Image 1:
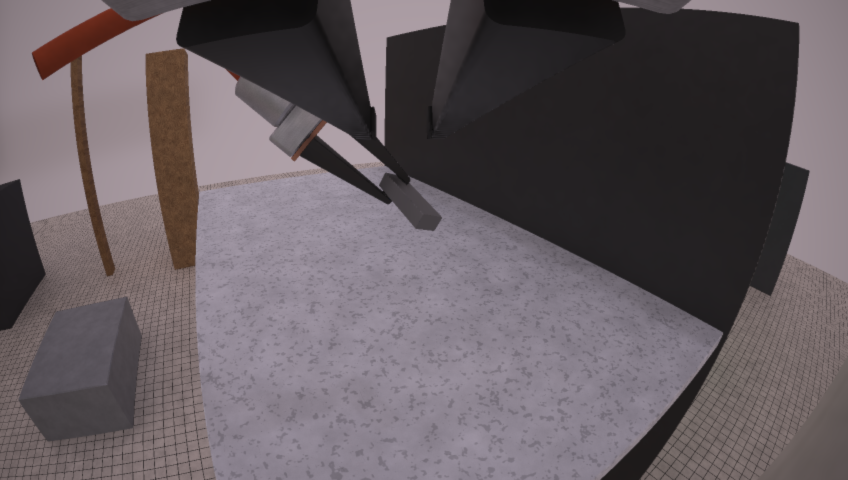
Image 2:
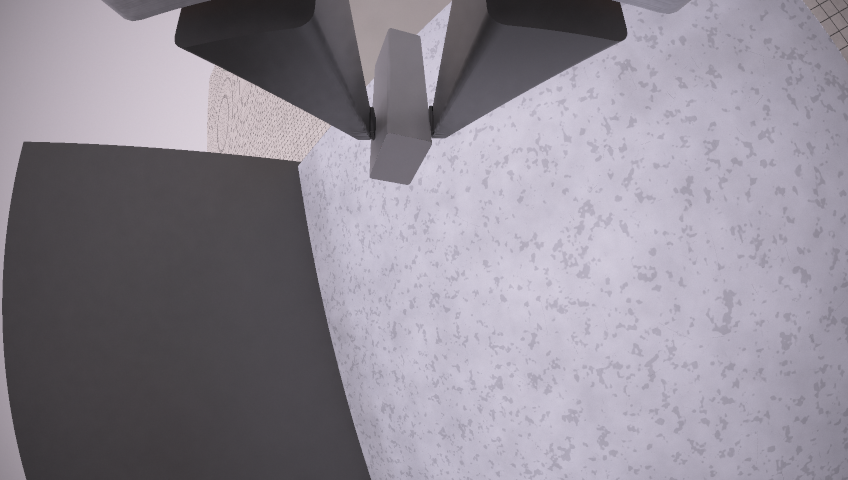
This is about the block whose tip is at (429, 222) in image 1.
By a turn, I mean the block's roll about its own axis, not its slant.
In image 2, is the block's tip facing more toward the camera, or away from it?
Away

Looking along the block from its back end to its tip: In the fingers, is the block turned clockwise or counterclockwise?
Clockwise

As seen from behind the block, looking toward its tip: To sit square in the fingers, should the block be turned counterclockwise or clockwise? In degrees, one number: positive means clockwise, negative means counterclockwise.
-19

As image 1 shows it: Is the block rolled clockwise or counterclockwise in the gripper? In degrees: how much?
19 degrees counterclockwise
